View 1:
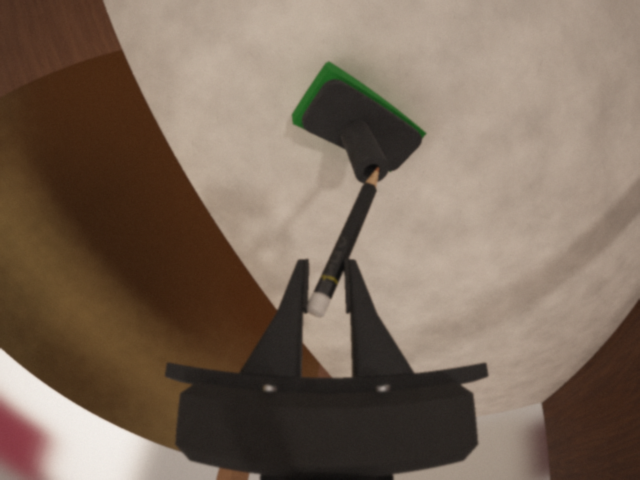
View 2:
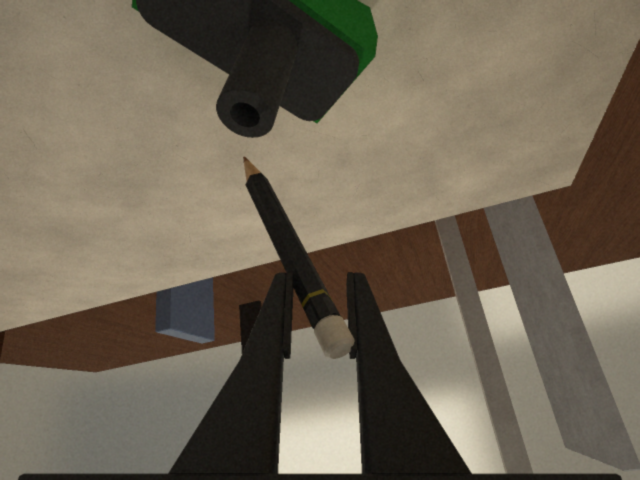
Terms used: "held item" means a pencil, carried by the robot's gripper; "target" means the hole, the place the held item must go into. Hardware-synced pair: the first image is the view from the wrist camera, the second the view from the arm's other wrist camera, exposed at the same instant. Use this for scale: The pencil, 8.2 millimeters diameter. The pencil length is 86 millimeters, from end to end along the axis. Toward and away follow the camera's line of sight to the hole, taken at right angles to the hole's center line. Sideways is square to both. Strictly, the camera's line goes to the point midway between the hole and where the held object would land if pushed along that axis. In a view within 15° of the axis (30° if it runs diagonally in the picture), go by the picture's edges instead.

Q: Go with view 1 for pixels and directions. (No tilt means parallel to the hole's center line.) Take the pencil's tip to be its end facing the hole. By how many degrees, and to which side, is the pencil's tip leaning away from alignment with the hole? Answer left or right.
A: 32 degrees, right
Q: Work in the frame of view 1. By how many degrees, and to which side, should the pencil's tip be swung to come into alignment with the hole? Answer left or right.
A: 32 degrees, left
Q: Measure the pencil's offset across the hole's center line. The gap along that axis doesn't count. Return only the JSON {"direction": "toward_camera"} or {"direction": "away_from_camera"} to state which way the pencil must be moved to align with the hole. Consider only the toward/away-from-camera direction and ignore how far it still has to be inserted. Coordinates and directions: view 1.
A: {"direction": "away_from_camera"}
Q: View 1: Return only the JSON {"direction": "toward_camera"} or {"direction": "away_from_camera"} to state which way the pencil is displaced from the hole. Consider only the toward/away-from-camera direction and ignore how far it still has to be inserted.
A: {"direction": "toward_camera"}
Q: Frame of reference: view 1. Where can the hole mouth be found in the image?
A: (372, 171)
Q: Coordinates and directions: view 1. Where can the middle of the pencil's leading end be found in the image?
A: (378, 168)
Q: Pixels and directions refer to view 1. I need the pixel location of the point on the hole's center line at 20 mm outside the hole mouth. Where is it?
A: (381, 193)
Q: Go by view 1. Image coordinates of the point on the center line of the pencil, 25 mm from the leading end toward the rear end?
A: (364, 200)
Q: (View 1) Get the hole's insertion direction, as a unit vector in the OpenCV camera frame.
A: [-0.15, -0.78, 0.61]
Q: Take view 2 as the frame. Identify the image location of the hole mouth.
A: (245, 115)
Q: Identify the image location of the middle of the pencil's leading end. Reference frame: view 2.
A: (244, 157)
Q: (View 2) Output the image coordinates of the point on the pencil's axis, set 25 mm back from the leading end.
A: (264, 198)
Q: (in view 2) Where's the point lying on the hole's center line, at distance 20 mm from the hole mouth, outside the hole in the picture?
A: (230, 153)
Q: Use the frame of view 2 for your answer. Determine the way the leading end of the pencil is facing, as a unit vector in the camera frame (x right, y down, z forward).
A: [-0.39, -0.67, 0.63]
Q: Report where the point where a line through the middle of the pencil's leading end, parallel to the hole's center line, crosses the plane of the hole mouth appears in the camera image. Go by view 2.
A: (251, 138)
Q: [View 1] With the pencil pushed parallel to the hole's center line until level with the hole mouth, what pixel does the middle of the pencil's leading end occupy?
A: (373, 157)
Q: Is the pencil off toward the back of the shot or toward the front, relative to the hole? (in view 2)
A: Toward the back
